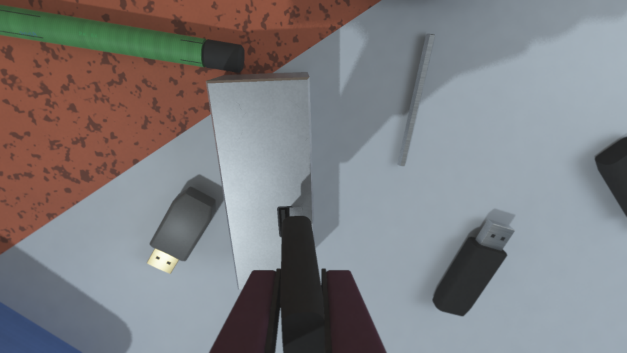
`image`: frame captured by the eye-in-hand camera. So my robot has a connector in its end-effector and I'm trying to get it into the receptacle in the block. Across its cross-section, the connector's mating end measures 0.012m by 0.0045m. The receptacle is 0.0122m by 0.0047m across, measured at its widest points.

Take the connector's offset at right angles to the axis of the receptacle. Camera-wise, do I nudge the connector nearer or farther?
farther

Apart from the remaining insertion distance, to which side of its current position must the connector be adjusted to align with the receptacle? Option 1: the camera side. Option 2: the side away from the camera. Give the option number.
2

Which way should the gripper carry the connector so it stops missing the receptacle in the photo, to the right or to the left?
It should carry it to the left.

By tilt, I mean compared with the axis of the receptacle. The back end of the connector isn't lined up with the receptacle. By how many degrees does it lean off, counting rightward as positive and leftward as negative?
+2°

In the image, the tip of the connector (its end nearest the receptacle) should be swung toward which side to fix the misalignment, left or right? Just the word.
right

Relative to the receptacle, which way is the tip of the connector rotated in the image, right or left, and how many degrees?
Left, 2 degrees
